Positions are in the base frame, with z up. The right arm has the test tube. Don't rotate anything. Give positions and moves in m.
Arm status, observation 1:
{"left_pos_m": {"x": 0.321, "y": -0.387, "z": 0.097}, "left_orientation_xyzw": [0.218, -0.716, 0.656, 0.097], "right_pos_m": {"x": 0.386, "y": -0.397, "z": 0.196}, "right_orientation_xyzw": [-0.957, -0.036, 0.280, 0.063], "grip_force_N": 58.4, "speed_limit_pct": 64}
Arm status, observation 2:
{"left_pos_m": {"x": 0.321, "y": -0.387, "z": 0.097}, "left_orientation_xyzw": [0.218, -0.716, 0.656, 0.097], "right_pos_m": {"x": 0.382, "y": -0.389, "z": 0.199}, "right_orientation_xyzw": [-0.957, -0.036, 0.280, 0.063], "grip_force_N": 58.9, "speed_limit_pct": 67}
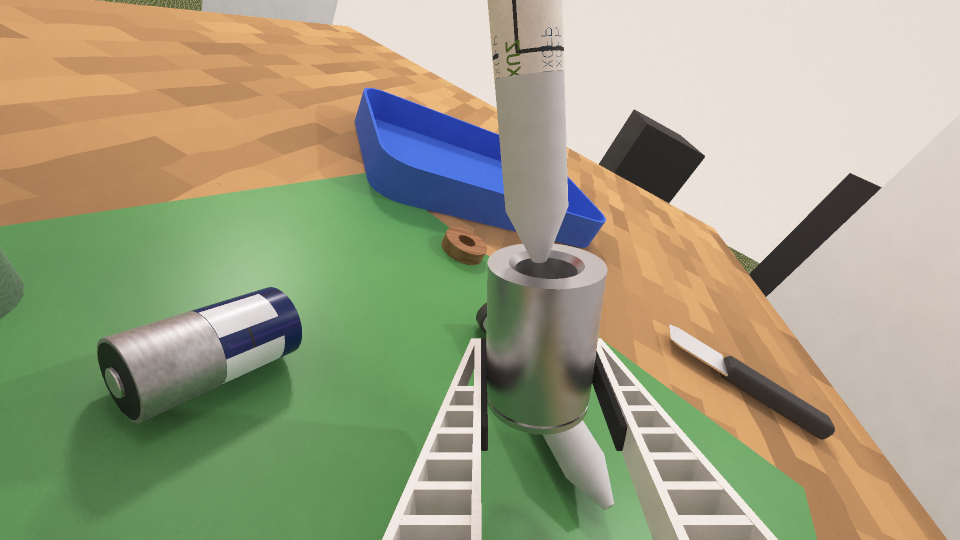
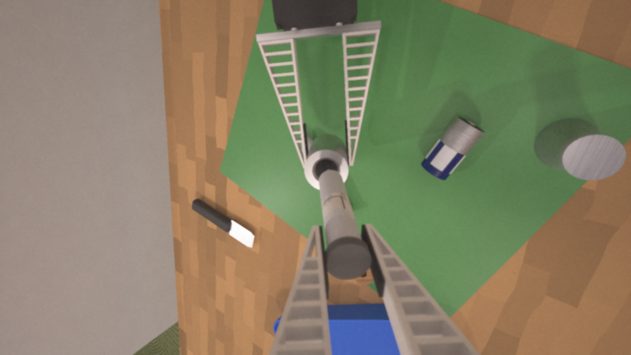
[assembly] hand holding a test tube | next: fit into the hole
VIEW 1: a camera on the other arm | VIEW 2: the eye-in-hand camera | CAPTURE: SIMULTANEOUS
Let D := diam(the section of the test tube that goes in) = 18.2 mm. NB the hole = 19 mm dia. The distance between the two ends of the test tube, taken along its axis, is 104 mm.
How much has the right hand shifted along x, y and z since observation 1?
{"x": -0.004, "y": 0.008, "z": 0.003}
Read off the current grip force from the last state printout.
58.9 N
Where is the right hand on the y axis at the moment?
-0.389 m
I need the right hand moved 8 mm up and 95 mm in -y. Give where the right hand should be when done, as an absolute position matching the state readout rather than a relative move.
{"x": 0.382, "y": -0.484, "z": 0.207}
